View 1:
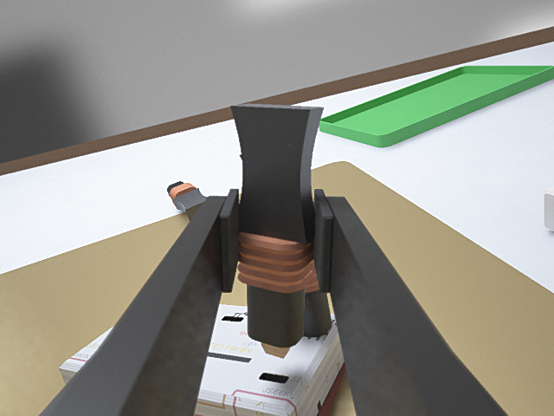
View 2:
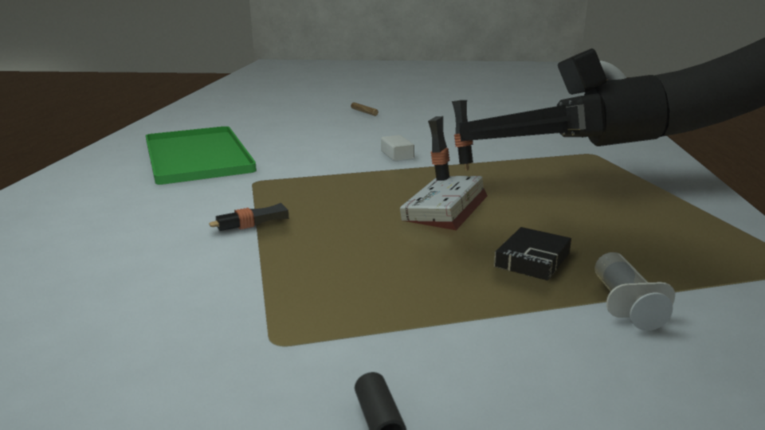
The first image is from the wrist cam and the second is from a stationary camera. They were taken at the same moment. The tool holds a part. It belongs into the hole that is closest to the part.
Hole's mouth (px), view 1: (273, 377)
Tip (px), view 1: (275, 354)
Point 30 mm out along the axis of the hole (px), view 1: (253, 289)
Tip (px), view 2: (467, 170)
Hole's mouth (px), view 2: (468, 178)
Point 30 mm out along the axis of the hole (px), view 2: (465, 150)
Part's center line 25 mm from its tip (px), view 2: (464, 146)
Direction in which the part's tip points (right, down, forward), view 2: [0.13, 0.98, 0.13]
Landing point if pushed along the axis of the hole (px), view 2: (467, 177)
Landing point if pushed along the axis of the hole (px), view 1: (280, 376)
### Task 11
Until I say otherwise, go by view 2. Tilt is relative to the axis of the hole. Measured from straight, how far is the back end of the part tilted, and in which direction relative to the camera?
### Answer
11°, away from the camera
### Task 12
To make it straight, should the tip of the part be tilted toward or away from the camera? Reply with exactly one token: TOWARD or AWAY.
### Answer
AWAY
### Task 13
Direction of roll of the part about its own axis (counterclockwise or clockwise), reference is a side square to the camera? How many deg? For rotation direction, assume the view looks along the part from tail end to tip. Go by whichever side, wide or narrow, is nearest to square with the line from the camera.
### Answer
Unclear from this view: probably between 54° clockwise and 1° counterclockwise. A closer look or another angle would help.
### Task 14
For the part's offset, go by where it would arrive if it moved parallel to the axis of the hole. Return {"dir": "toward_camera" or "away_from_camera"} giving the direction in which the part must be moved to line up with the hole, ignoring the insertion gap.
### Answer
{"dir": "toward_camera"}
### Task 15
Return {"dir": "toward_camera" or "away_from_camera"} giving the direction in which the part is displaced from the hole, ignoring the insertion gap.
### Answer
{"dir": "away_from_camera"}
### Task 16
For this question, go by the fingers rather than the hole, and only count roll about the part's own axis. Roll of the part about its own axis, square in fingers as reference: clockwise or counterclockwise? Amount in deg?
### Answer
26° clockwise
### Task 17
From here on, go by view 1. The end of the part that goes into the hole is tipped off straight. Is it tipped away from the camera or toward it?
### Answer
away
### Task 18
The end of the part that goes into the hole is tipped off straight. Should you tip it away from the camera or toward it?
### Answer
toward
